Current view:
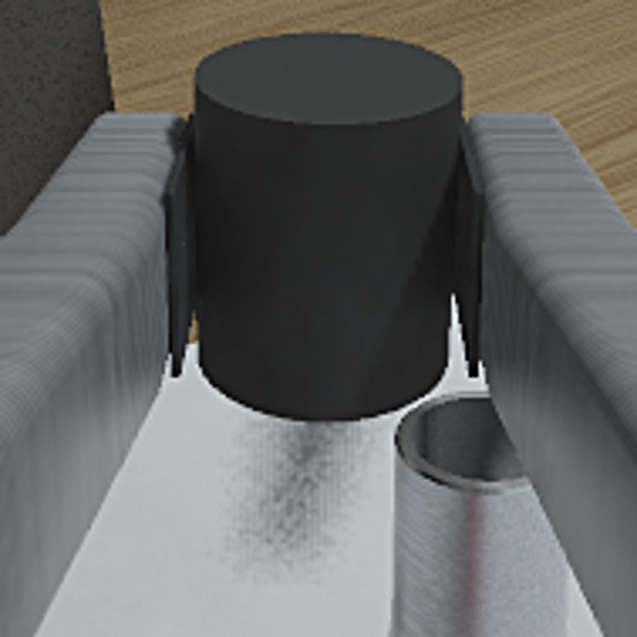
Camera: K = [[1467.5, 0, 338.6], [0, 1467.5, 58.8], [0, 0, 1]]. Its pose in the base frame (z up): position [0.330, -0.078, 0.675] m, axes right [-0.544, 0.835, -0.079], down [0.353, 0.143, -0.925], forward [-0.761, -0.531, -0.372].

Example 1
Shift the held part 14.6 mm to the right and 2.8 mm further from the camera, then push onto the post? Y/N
Yes. It's already straight, so go ahead.
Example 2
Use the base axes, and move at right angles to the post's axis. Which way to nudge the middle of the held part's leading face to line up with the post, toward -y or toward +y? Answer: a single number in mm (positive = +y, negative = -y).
11.2
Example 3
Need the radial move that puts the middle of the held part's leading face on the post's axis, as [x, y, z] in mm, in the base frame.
[-9.7, 11.2, -1.3]
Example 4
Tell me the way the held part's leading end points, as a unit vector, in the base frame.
[0.09, -0.06, -0.99]
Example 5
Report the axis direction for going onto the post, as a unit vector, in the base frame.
[0.09, -0.04, -1.00]
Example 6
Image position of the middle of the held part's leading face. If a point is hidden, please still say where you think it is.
[322, 354]
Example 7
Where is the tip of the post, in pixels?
[485, 437]
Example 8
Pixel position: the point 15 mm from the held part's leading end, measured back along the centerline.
[326, 197]
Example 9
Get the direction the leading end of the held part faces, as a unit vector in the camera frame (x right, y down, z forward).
[-0.02, 0.94, 0.33]
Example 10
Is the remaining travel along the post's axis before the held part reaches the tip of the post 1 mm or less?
No
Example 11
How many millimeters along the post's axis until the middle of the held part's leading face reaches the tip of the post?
9.7 mm
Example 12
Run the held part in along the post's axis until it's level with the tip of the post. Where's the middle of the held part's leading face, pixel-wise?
[323, 449]
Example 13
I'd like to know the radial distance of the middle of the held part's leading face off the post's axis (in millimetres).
14.9
